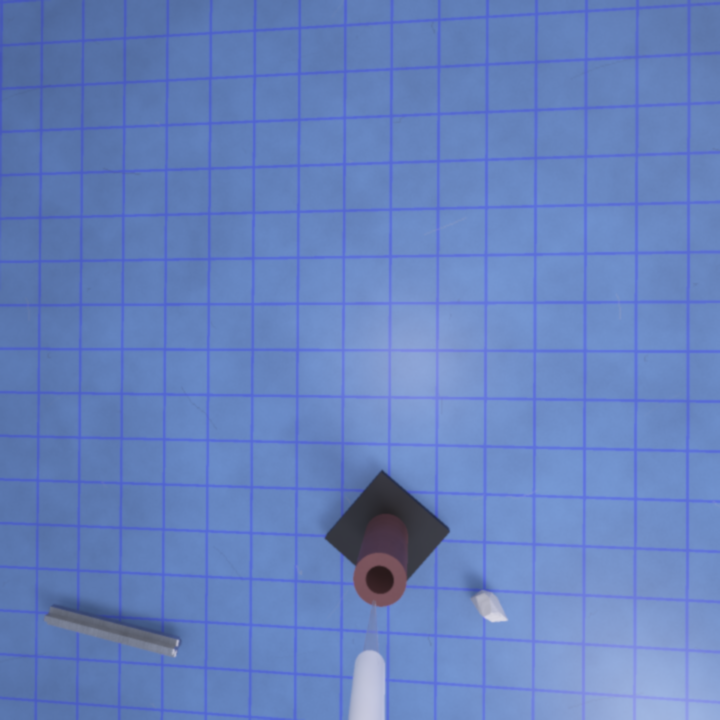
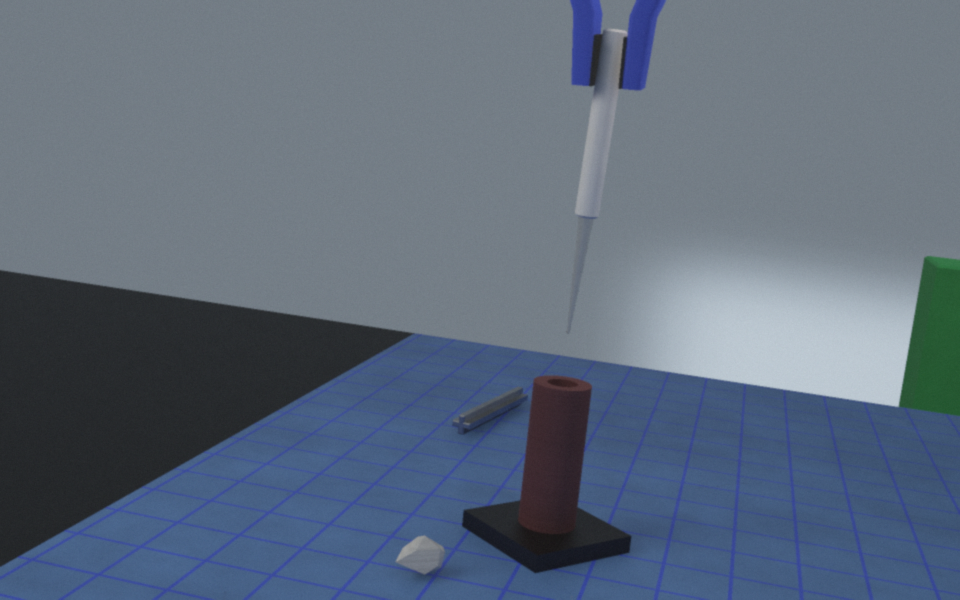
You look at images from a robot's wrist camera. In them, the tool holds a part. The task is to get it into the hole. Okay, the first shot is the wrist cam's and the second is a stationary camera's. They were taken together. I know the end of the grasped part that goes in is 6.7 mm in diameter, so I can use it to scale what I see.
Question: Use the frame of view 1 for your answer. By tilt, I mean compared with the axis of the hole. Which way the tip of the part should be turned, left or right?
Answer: It should be turned to the right.
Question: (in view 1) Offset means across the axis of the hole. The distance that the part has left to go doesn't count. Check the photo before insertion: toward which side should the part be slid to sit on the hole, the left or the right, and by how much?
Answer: The right, 1.0 mm
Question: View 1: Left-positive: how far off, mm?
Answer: 1.0 mm
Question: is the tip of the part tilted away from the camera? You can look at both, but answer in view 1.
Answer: yes
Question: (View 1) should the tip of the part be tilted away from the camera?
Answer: no
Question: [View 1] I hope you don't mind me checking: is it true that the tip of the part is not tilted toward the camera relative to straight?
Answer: Yes
